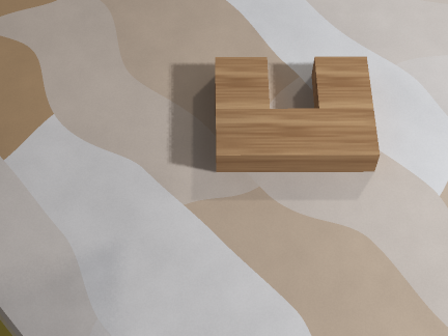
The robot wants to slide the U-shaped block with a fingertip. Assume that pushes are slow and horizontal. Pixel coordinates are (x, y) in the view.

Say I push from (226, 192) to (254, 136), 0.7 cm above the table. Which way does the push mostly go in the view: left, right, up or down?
up

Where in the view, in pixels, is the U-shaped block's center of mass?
(293, 117)

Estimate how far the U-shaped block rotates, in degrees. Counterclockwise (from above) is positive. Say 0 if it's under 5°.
-26
